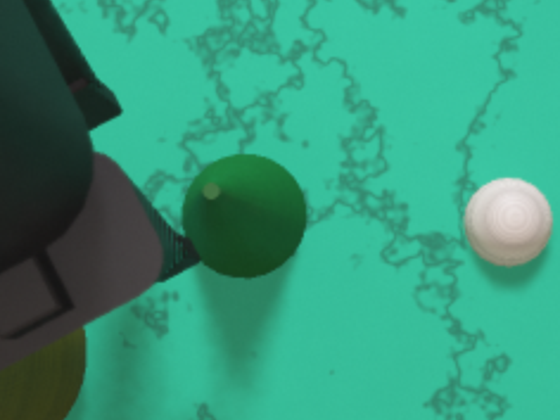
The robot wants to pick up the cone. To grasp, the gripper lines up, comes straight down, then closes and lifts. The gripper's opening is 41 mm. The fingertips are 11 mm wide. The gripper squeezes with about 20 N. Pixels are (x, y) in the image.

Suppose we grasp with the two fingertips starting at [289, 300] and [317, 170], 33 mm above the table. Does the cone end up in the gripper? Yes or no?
No
